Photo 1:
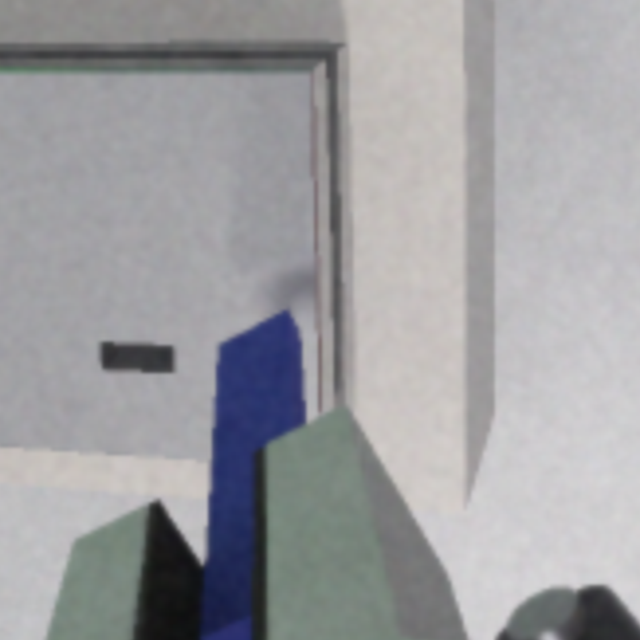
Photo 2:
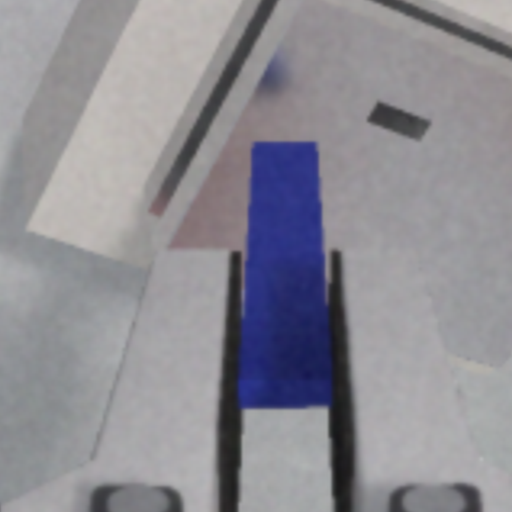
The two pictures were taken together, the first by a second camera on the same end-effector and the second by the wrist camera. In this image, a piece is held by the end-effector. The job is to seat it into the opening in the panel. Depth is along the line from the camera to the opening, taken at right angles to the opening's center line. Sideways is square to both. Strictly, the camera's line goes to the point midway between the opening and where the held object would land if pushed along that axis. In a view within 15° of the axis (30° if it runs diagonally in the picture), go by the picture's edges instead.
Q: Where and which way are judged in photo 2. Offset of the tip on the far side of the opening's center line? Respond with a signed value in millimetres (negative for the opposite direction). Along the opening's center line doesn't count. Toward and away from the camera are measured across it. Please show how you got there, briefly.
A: Photo 2: tip at (284, 153), opening at (399, 121)
Photo 1: tip at (259, 338), opening at (137, 357)
Let g be the gap along the axis, d the offset away from photo 2's camera, and s the offset to the right in photo 2
s ≈ -17.4 mm
In photo 2 it looks -3.6 mm out along the axis: 0.54 g + 0.84 d + 0.06 s = -3.6
In photo 1 it looks 8.9 mm across the axis (right is positive): -1.0 d + 0.05 s = 8.9
Solving: g = 10.5 mm, d = -9.8 mm
=> -9.8
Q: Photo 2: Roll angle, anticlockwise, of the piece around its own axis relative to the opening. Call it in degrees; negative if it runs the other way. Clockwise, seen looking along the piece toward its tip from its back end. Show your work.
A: Across its tip, its midline runs from (252, 153) to (317, 152)
Matched to the opening, that would run from (255, 139) to (313, 166)
So it's rolled about 27° anticlockwise
=> 27
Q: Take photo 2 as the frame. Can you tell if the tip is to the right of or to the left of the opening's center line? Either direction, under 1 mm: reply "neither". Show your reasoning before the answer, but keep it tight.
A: Tip at (284, 153), opening at (399, 121)
Gap along the axis ≈ 10.5 mm
Pushed straight in, it lands at (272, 118)
Its miss has a component of 114.7 px to the left
Scale that way ≈ 6.58 px/mm
Offset = 114.7 / 6.58 = 17.4 mm
=> left
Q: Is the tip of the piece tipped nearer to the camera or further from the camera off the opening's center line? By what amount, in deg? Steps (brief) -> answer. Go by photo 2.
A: Tip at (284, 153)
50 mm back along its center line: (285, 315)
If it were straight, that would be at (363, 369)
The difference has a component of 72.0 px nearer to the camera
At about 6.78 px/mm, that's 72.0 / 6.78 = 10.6 mm
Its back end leans asin(10.6 / 50) = 12° that way, so its tip points further from the camera
=> further, 12°
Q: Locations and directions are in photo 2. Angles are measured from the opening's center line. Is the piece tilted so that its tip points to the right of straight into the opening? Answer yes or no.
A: yes
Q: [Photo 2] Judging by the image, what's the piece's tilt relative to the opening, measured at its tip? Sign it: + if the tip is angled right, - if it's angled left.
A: 6°
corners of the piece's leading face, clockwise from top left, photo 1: (218, 344), (287, 308), (300, 331), (231, 367)
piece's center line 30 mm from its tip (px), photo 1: (259, 444)
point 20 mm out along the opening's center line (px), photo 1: (86, 411)
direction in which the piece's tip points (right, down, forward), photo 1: [0.00, -0.27, 0.96]
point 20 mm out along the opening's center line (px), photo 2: (434, 188)
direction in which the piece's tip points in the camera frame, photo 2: [0.00, -0.27, 0.96]
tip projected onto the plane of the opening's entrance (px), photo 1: (279, 312)
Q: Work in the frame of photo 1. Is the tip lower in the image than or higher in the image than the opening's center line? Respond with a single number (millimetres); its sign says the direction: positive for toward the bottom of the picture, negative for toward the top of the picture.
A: -7.5
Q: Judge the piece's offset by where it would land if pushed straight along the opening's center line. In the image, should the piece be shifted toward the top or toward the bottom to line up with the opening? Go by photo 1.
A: Toward the bottom
